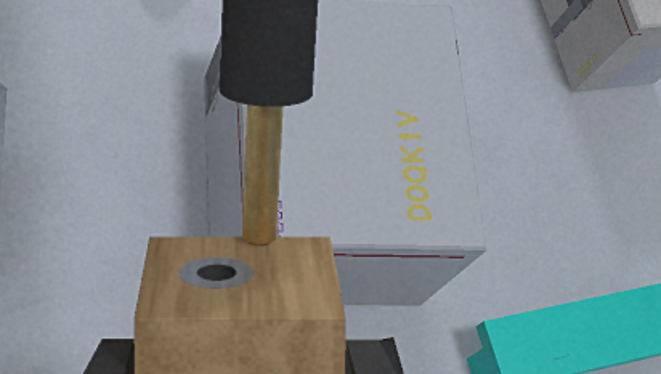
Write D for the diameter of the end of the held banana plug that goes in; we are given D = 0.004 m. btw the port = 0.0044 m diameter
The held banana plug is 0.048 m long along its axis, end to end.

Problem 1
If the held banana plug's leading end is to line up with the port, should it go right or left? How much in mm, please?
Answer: Left, 4.7 mm

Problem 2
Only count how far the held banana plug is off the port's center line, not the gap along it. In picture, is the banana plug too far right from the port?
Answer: Yes

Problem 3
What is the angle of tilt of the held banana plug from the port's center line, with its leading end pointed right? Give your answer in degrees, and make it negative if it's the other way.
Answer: -2

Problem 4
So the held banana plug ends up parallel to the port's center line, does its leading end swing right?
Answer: Yes

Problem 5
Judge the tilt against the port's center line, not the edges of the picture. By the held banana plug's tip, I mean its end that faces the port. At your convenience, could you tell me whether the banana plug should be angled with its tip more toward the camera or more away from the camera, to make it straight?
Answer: Toward

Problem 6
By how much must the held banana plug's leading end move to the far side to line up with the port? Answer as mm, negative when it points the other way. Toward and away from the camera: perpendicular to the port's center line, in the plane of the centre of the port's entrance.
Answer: -8.3

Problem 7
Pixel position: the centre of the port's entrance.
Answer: (216, 272)

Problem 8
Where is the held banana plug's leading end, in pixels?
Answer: (258, 241)

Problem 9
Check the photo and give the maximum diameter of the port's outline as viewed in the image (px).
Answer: 40 px

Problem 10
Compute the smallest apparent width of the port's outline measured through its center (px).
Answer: 17 px

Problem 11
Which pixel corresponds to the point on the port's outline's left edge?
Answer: (196, 272)

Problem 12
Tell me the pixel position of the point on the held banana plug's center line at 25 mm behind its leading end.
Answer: (268, 30)

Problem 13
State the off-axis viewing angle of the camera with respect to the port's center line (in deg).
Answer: 66°

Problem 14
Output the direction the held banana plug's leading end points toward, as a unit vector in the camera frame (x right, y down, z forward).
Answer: [-0.03, 0.96, 0.29]

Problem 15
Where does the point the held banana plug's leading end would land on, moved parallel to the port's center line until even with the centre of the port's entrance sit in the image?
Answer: (258, 243)

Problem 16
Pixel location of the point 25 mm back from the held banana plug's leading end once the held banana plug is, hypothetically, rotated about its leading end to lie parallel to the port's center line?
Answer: (259, 27)

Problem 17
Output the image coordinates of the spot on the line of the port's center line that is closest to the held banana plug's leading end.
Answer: (216, 270)
